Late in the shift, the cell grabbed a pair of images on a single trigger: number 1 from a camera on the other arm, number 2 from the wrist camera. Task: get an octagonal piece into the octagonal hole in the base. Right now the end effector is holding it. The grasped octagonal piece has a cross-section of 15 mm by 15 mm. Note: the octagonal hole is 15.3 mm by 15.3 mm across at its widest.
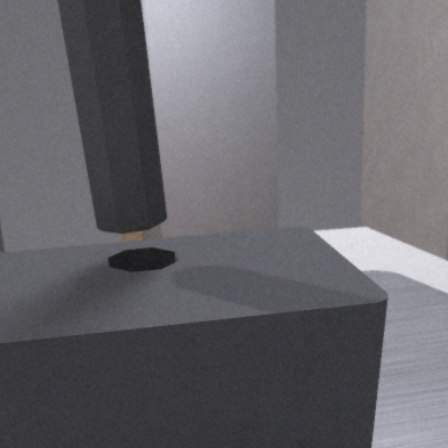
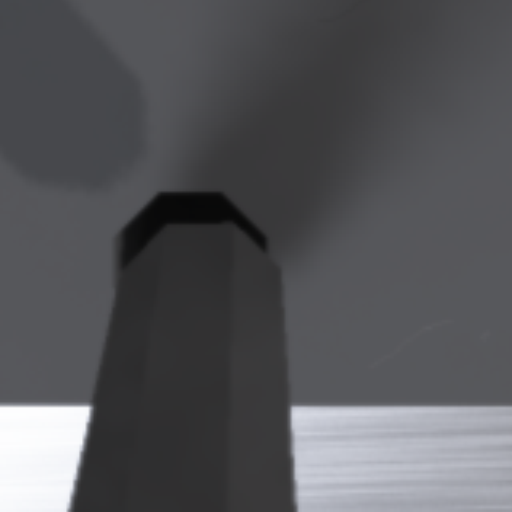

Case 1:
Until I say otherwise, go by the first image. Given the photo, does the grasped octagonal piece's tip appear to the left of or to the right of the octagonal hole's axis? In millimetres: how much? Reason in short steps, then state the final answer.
Tip at [131, 223], octagonal hole at [142, 259]
Gap along the axis ≈ 8.4 mm
Pushed straight in, it lands at [134, 260]
Its miss has a component of 8.4 px left
Scale that way ≈ 4.51 px/mm
Offset = 8.4 / 4.51 = 1.9 mm
Final answer: 1.9 mm left

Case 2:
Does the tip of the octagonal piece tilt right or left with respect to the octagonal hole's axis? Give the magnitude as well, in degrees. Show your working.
Tip at [131, 223]
30 mm back along its center line: [109, 74]
If it were straight, that would be at [119, 73]
The difference has a component of 9.9 px left
At about 5.14 px/mm, that's 9.9 / 5.14 = 1.9 mm
Its back end leans asin(1.9 / 30) = 4° that way, so its tip points right
Final answer: 4° right
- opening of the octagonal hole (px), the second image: [190, 268]
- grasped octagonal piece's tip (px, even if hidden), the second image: [201, 299]
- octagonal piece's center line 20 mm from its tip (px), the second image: [195, 391]
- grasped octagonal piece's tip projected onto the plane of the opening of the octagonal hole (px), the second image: [209, 267]

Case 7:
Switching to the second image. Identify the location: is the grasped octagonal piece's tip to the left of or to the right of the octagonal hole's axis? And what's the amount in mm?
1.8 mm right
